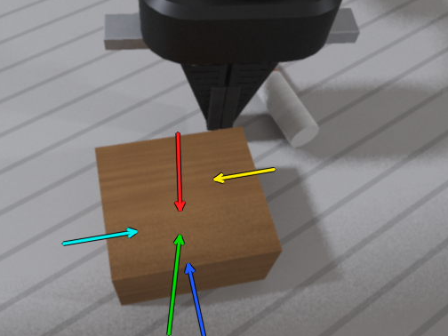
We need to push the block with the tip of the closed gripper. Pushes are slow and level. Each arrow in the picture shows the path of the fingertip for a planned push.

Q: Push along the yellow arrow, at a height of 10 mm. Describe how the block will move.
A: It slides, and turns counterclockwise by about 15° (seen from above).
